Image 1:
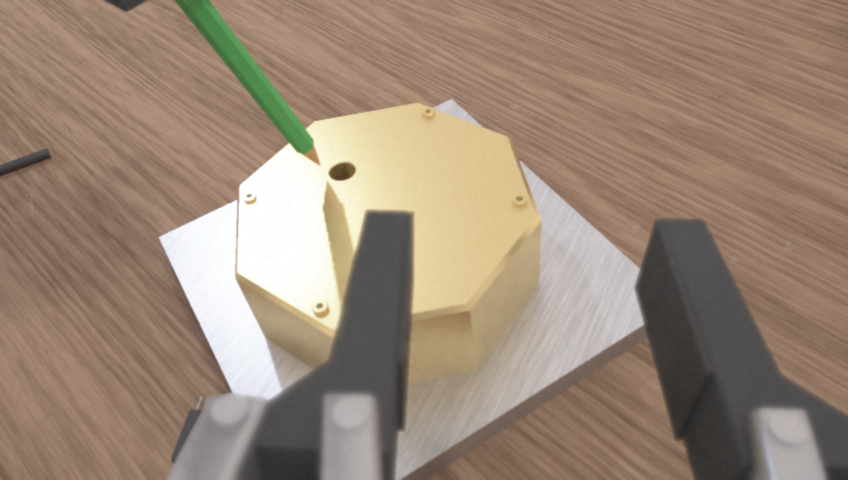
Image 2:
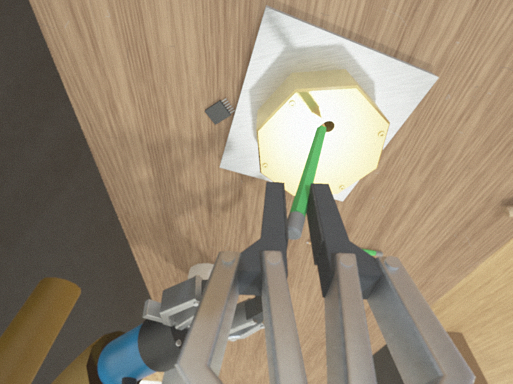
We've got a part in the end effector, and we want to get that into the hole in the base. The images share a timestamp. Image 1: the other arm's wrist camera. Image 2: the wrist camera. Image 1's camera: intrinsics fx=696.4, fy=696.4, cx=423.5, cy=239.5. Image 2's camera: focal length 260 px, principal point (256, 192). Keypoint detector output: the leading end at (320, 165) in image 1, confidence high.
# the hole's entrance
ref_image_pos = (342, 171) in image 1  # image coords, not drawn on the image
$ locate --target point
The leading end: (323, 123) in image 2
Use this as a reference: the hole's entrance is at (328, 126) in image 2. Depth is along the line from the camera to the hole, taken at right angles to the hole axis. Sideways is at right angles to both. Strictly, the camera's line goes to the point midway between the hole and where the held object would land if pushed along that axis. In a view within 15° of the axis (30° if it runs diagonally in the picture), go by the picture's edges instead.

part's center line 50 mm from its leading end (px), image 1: (245, 68)
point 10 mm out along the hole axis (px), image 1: (336, 150)
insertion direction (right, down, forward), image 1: [0.10, 0.65, 0.75]
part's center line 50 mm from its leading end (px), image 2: (313, 156)
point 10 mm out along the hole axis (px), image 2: (330, 133)
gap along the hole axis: 4.1 mm
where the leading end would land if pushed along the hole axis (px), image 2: (322, 120)
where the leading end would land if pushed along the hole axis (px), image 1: (322, 174)
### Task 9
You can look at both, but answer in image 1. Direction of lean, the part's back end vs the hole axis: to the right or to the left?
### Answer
left
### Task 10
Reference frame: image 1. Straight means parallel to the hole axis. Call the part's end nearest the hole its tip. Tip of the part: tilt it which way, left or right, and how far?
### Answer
15.0° to the left
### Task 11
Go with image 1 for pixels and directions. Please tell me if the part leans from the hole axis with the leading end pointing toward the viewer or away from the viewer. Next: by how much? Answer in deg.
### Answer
away, 6.0°
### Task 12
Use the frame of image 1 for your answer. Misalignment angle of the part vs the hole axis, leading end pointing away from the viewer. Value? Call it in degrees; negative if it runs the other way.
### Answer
6.0
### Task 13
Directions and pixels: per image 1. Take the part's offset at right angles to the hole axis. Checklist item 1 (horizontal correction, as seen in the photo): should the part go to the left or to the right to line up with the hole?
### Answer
Right
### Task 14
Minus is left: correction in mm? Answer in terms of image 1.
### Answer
6.9 mm
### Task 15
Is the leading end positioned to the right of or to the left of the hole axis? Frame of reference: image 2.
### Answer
left
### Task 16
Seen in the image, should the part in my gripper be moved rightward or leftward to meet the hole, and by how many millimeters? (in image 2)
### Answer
Rightward, 2.5 mm
